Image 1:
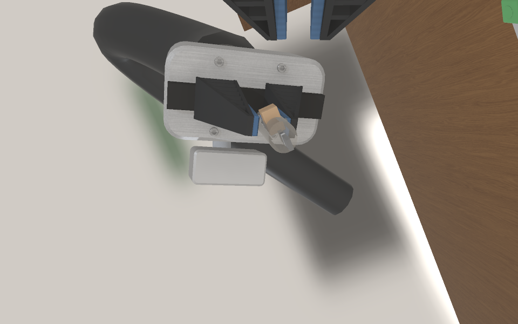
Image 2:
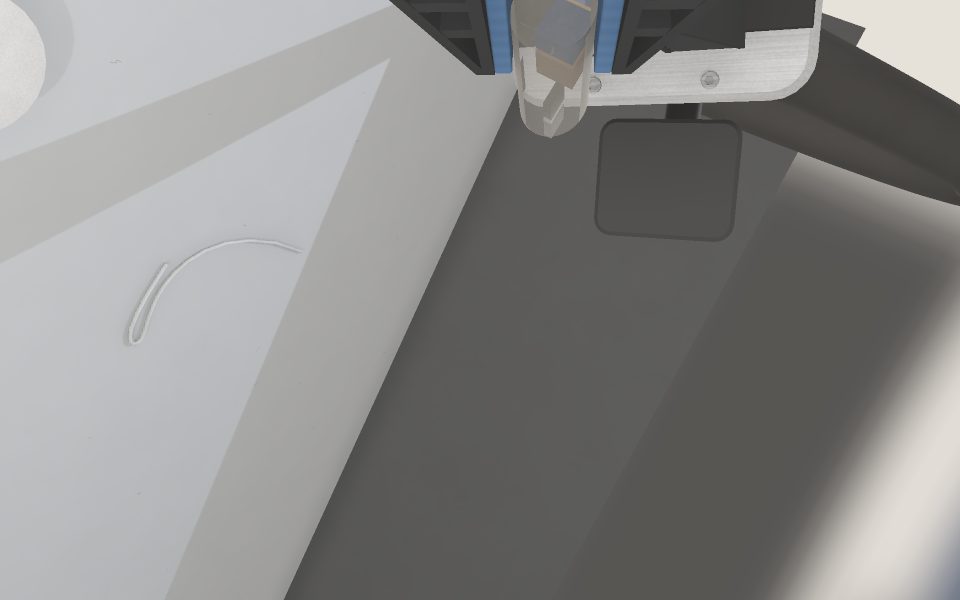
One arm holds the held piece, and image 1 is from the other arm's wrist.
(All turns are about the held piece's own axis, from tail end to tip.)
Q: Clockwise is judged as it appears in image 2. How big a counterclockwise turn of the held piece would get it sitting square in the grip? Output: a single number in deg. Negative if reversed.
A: 29

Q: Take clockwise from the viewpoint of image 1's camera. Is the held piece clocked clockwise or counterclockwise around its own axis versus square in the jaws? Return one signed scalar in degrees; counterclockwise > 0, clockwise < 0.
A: 29

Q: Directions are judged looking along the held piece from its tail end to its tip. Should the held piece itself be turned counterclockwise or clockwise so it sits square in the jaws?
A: counterclockwise

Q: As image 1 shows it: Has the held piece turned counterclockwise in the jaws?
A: yes
